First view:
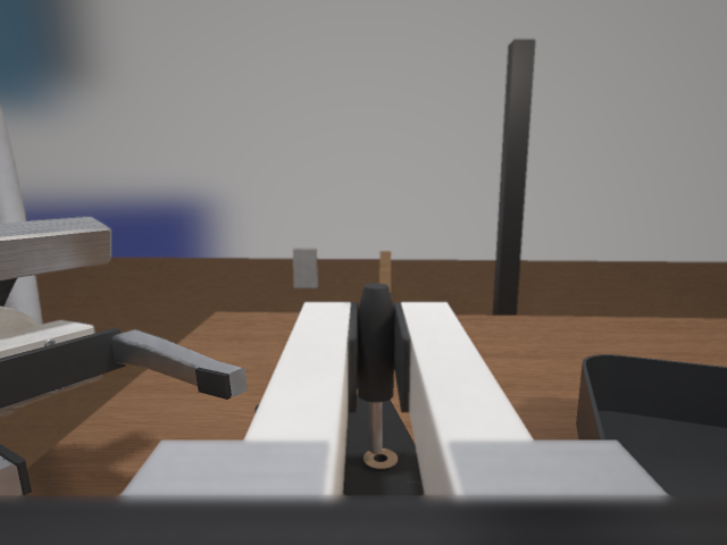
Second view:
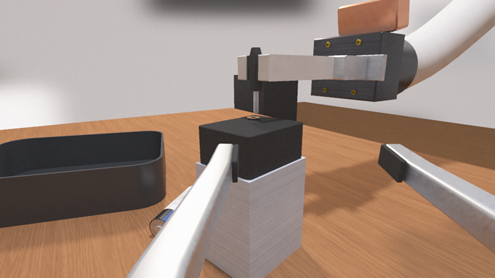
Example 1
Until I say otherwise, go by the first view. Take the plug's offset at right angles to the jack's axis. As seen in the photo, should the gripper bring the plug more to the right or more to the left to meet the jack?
It should bring it more to the right.

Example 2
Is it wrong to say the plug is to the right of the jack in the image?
Yes

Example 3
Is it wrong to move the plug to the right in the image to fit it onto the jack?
No

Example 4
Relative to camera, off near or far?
Near

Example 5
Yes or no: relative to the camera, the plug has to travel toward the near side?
No

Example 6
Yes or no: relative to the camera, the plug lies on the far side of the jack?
No
